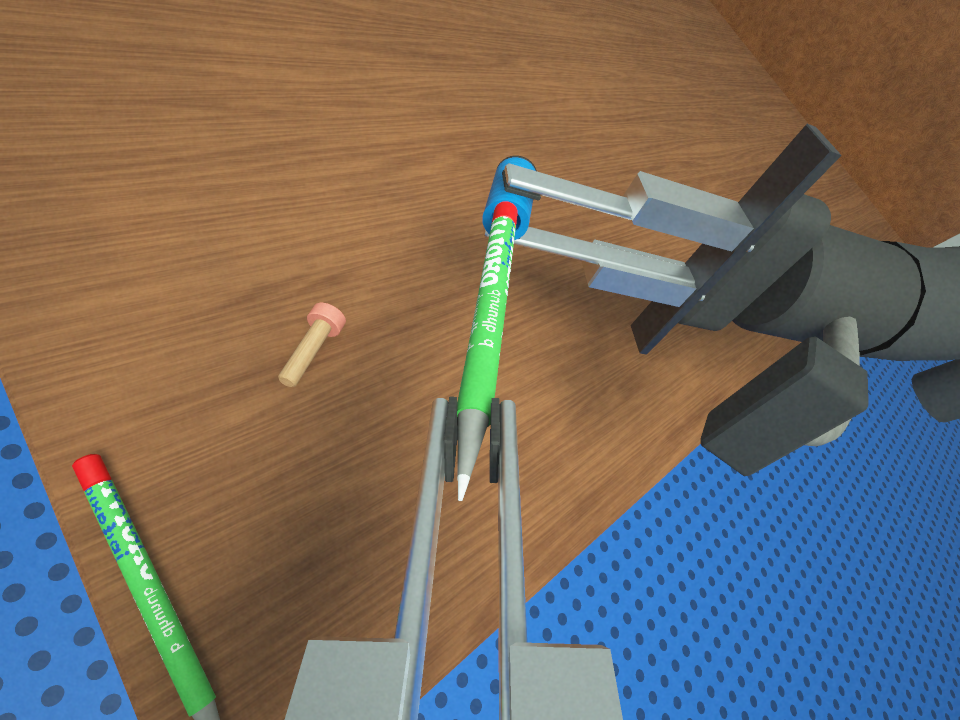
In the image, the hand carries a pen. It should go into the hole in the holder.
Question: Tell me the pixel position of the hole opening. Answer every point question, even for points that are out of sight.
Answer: (505, 221)
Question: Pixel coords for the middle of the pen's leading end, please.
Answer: (506, 211)
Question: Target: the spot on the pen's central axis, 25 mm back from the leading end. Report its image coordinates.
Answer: (500, 246)
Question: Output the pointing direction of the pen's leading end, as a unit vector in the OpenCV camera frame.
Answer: [0.11, -0.70, 0.71]
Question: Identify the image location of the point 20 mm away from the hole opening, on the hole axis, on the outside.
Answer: (498, 250)
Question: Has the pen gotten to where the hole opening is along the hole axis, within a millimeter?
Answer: No
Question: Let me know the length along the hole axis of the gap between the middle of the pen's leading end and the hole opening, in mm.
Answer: 7.5
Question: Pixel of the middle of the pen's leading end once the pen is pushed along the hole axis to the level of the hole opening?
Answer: (508, 200)
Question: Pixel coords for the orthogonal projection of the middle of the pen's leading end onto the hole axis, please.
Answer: (503, 231)
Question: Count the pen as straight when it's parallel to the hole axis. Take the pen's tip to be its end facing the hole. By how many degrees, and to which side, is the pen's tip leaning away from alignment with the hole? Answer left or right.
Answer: 2 degrees, left
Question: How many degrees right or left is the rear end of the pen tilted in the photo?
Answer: 2° right.
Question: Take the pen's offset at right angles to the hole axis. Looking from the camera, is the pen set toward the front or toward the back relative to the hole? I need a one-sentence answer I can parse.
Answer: It is set toward the front.
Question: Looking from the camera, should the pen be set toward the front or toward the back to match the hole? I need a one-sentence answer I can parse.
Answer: It should be set toward the back.
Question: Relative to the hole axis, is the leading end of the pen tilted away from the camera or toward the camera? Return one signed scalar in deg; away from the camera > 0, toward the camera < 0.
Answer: 4
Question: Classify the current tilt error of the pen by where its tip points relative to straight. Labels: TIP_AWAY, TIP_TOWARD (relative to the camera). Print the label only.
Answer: TIP_AWAY
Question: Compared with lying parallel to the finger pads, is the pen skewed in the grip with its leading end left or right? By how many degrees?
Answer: 5° right
